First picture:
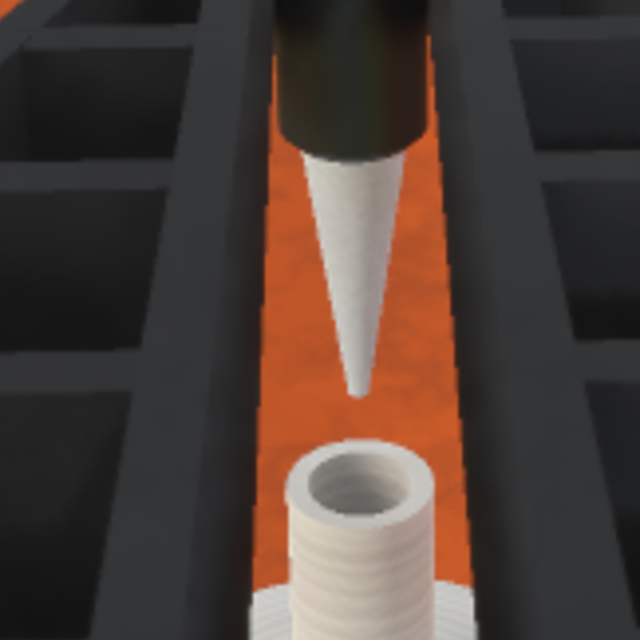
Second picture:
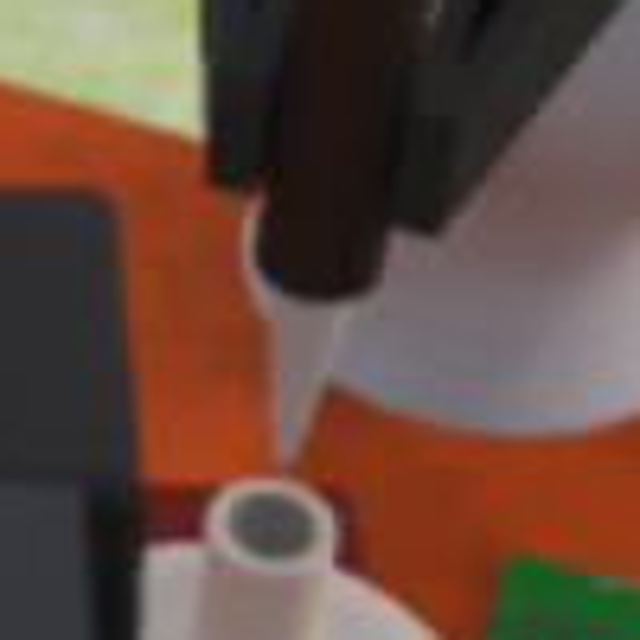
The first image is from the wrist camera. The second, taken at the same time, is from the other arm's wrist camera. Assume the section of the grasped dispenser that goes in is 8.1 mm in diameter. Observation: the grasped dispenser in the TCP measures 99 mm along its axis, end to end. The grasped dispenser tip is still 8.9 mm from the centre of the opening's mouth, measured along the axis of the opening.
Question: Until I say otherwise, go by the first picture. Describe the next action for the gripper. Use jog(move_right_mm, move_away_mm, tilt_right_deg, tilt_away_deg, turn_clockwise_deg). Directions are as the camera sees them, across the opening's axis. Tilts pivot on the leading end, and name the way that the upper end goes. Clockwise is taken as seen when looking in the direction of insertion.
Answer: jog(0.0, -0.1, 0, 0, 0)
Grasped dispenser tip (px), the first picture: (358, 390)
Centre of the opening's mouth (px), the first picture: (360, 483)
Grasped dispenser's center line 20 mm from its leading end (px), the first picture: (354, 167)
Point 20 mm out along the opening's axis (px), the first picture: (356, 269)
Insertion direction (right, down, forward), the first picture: [0.01, 0.89, 0.45]
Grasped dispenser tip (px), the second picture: (283, 458)
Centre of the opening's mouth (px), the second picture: (272, 525)
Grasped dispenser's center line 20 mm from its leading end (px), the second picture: (311, 293)
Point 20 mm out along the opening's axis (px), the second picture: (298, 367)
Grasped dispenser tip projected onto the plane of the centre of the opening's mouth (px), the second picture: (272, 526)
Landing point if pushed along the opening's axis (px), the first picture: (360, 482)
